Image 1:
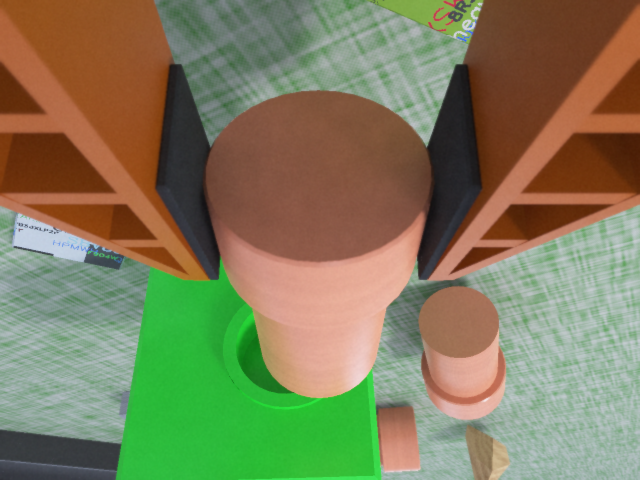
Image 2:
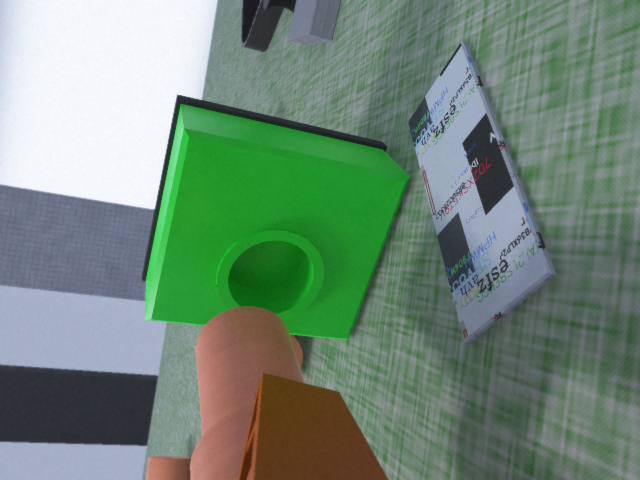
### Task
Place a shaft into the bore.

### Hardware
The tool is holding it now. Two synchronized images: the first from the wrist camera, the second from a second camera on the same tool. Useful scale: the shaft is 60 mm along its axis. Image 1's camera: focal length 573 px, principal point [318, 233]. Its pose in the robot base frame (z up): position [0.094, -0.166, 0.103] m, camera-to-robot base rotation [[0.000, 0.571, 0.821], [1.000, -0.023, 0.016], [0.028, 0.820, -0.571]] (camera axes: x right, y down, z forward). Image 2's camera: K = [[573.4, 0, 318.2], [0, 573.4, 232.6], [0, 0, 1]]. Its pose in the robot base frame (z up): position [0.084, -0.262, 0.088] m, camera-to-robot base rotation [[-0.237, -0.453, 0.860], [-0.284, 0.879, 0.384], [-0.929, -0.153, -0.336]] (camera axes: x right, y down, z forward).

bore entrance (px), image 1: [286, 343]
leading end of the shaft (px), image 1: [319, 340]
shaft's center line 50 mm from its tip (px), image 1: [318, 209]
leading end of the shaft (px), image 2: [243, 345]
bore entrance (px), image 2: [271, 278]
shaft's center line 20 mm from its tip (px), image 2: [252, 393]
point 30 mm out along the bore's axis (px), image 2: [289, 334]
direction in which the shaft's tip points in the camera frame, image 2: [-0.23, -0.45, 0.86]
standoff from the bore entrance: 25 mm
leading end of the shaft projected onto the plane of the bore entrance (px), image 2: [233, 297]
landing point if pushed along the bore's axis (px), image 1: [319, 379]

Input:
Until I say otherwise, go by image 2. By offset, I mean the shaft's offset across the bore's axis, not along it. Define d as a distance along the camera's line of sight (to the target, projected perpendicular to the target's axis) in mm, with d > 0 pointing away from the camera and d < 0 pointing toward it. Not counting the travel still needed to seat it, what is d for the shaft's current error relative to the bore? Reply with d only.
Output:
3

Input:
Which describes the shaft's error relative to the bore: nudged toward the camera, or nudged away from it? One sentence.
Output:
It's nudged away from the camera.

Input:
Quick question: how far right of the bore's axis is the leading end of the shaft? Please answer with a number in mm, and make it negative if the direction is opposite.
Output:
-13

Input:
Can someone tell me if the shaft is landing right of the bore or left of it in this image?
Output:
It's landing left of it.

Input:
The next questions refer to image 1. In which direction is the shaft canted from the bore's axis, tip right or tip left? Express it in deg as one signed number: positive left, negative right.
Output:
-0.2

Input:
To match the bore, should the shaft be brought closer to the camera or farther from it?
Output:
Farther
